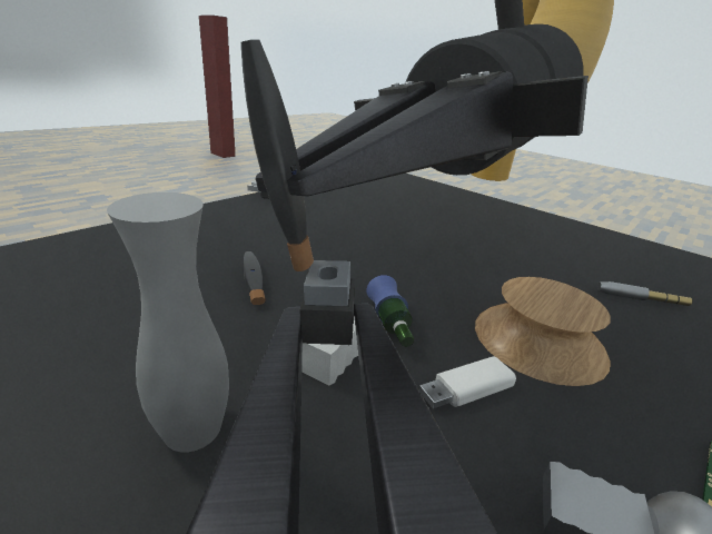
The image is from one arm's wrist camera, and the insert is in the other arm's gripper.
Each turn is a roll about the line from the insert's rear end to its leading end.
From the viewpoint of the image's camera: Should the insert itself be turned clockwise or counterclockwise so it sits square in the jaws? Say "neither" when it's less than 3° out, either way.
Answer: clockwise
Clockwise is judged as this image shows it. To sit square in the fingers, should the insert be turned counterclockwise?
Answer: no
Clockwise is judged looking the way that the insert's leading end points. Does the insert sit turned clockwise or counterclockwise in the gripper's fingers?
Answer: counterclockwise
